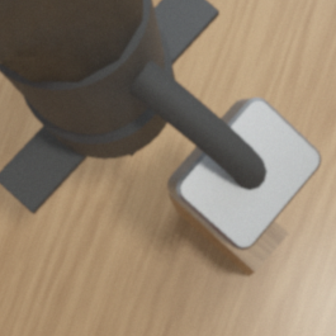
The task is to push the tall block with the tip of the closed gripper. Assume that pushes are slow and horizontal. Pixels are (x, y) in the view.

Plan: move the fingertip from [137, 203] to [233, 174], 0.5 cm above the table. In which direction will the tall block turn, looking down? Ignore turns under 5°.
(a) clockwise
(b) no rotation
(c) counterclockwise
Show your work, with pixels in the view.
In the view, it goes mostly right.
The center of mass is at [227, 221]. Projected to the push's height, it's at [226, 227].
The push's line passes above the center of mass.
Pushing right, above the center of mass, turns it clockwise.
Answer: a
